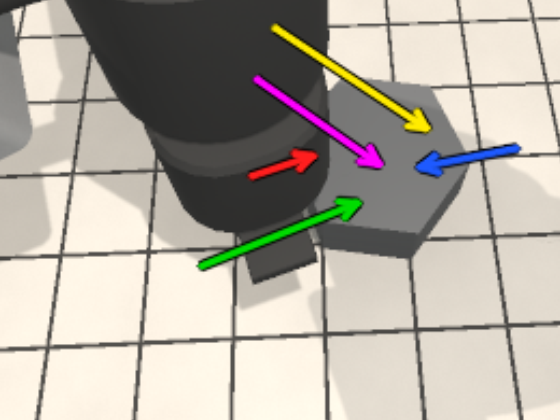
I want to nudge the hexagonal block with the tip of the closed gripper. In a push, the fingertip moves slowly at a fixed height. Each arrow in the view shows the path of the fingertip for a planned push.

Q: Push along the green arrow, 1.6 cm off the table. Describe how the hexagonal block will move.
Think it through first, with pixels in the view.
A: The push goes from [201, 266] to [357, 203].
In the view, it goes mostly right.
The center of mass is at [376, 166].
The push's line passes below the center of mass.
Pushing right, below the center of mass, turns it counterclockwise.
Answer: It slides, and turns counterclockwise by about 5° (seen from above).
